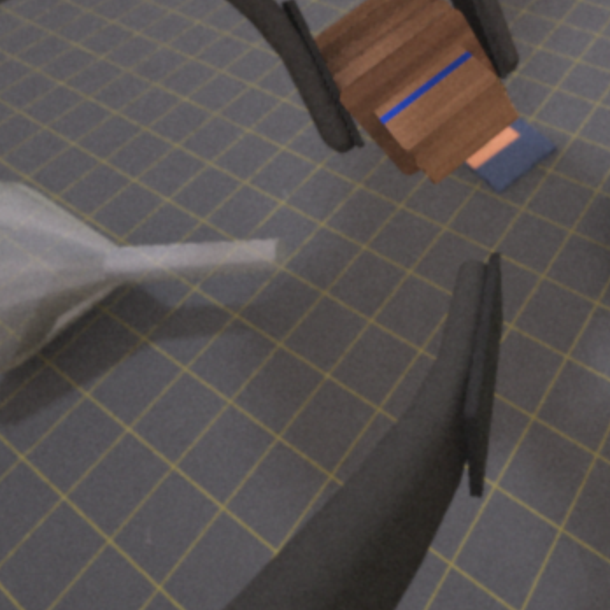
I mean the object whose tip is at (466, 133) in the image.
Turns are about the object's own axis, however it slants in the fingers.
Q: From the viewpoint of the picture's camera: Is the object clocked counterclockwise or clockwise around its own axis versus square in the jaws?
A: Counterclockwise
